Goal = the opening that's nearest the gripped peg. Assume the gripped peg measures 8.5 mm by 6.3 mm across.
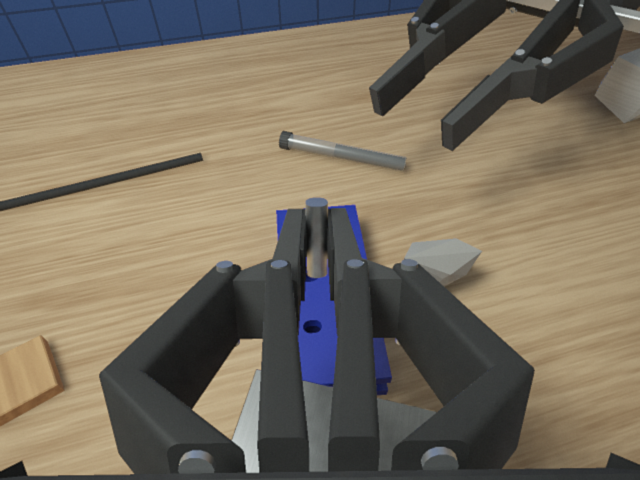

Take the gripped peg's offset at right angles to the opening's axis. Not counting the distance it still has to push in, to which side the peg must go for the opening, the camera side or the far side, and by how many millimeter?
To the camera side, 1.5 mm.
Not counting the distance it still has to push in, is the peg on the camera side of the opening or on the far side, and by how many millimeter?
On the far side, 1.5 mm.
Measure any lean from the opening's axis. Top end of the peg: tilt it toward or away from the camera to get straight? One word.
toward
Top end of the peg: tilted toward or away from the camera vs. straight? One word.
away
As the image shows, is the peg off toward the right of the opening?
Yes
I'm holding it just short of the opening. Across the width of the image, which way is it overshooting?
To the right.
